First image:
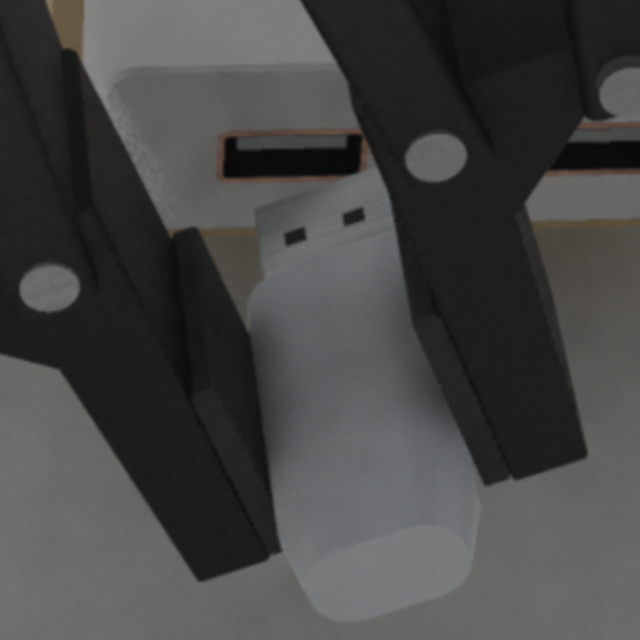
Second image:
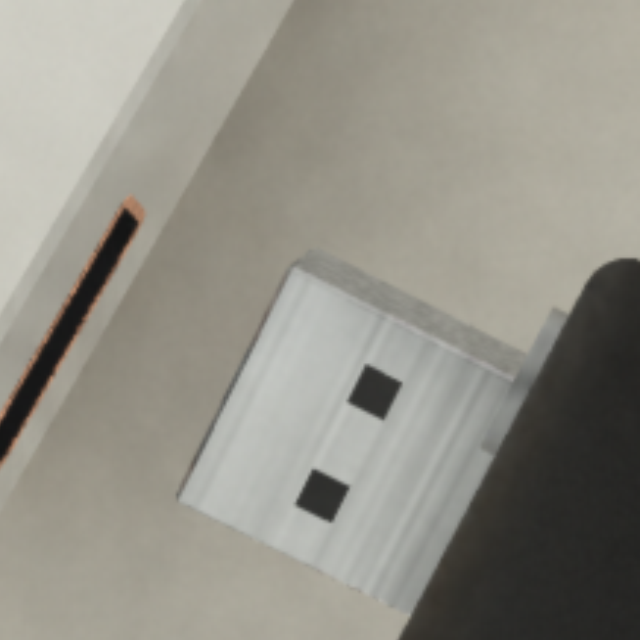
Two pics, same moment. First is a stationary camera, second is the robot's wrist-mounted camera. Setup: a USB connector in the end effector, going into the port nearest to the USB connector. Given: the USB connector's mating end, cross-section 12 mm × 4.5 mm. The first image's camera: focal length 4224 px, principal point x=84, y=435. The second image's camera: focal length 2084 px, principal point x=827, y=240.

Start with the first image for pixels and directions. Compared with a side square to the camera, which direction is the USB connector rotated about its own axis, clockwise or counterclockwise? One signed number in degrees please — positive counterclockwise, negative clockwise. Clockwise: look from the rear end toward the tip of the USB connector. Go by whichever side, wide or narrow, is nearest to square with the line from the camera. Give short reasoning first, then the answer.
Across its tip, its midline runs from x=260, y=225 to x=391, y=181
Square to the camera, that would run from x=257, y=215 to x=394, y=192
So it's rolled about 12° counterclockwise
Answer: 12

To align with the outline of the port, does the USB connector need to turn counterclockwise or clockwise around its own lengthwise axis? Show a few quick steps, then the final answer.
Across its tip, its midline runs from x=260, y=225 to x=391, y=181
Matched to the port, that would run from x=257, y=205 to x=394, y=202
So it's rolled about 22° counterclockwise
Answer: clockwise

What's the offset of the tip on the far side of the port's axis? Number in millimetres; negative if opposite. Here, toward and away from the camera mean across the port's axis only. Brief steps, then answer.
The first image: tip at x=326, y=203, port at x=292, y=155
The second image: tip at x=243, y=371, port at x=61, y=335
Let g be the gap along the axis, d the offset away from the first image's camera, and s the offset to the right in the first image
s ≈ 2.2 mm
In the first image it looks 4.5 mm out along the axis: 0.63 g + 0.78 d = 4.5
In the second image it looks 7.4 mm out along the axis: 0.98 g + 0.2 d - 0.03 s = 7.4
Solving: g = 7.7 mm, d = -0.5 mm
Answer: -0.5
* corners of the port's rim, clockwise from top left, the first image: x=224, y=136, x=363, y=133, x=359, y=175, x=222, y=178
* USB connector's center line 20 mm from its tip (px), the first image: x=351, y=354
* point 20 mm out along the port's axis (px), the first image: x=315, y=302
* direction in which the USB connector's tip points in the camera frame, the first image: [-0.06, -0.67, 0.74]
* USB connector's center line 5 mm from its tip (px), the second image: x=345, y=422
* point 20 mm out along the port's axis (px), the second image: x=470, y=538
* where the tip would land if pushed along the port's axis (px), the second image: x=83, y=290
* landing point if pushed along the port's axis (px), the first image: x=316, y=148
